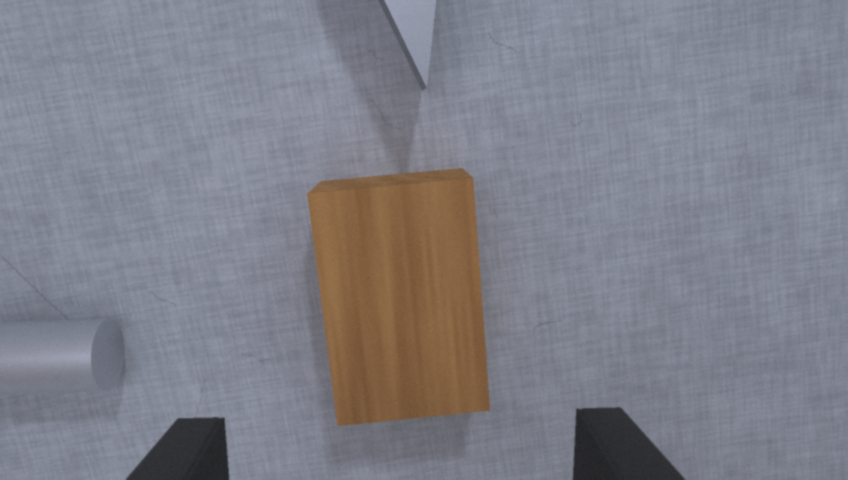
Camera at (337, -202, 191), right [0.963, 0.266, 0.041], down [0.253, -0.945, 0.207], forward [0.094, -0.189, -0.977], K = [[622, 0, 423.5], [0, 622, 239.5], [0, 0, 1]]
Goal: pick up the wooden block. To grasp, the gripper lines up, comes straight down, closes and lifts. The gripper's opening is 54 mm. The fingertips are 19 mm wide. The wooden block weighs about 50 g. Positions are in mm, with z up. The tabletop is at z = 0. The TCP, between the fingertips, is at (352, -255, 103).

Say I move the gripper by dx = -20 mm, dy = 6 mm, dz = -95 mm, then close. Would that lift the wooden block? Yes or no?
No

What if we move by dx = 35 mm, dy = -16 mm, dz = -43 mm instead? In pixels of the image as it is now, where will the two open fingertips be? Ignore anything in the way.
(412, 460) and (641, 454)

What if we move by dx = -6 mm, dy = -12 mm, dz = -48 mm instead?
(246, 394) and (476, 389)

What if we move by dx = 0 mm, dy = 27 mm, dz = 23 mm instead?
(224, 381) and (701, 370)

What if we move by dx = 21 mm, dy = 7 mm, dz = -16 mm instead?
(373, 412) and (664, 405)

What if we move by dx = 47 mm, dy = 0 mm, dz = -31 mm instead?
(487, 437) and (737, 430)

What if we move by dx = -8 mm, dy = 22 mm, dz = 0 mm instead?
(208, 335) and (569, 328)
